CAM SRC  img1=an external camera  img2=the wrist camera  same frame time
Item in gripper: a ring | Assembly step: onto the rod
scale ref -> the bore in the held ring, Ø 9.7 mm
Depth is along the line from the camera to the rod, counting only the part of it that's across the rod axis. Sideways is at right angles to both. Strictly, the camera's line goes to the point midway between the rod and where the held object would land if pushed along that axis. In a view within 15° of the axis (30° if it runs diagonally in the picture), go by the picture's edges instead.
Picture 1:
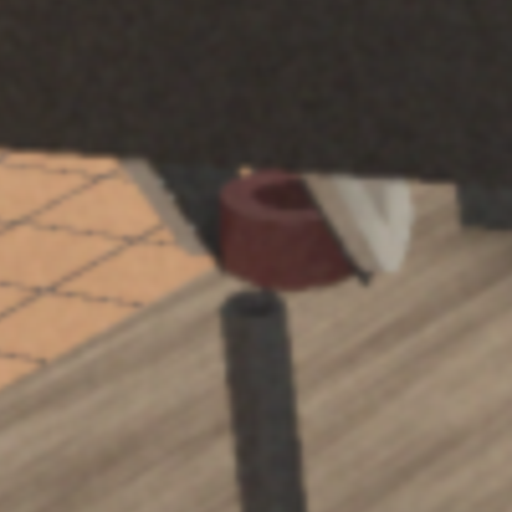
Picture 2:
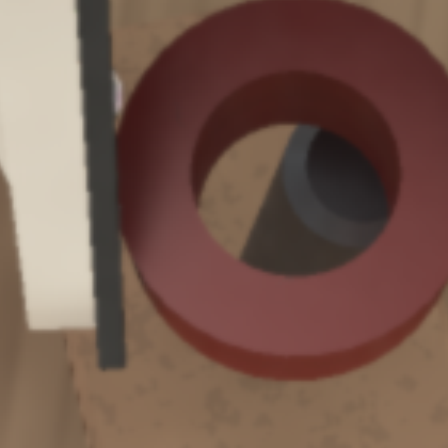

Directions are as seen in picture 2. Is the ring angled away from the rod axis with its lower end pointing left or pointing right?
Right
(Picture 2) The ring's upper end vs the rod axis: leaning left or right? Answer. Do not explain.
Left
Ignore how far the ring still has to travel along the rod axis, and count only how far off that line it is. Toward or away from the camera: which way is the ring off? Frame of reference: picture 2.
Toward the camera
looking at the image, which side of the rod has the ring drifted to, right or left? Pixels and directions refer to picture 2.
left
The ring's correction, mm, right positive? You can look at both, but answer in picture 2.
1.8 mm
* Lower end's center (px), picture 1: [292, 264]
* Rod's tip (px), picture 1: [251, 297]
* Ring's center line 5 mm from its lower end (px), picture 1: [292, 225]
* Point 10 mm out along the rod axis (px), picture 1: [243, 218]
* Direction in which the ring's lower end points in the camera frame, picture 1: [0.03, 0.95, 0.32]
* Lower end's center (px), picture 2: [293, 216]
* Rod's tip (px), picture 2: [362, 166]
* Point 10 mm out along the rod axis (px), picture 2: [394, 114]
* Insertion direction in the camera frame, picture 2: [-0.09, 0.11, 0.99]
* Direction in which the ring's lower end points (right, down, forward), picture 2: [0.01, 0.12, 0.99]
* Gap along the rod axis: 3.3 mm
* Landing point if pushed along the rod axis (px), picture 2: [286, 230]
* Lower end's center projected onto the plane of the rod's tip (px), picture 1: [294, 289]
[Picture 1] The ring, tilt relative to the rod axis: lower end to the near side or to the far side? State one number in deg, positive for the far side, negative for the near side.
3
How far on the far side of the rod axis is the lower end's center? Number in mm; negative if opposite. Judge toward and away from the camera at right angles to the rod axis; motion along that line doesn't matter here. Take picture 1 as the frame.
1.2
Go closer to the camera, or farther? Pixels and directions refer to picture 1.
Closer.
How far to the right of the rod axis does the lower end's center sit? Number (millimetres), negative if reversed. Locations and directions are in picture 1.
5.2
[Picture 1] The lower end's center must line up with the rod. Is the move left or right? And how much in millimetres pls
Left, 5.2 mm
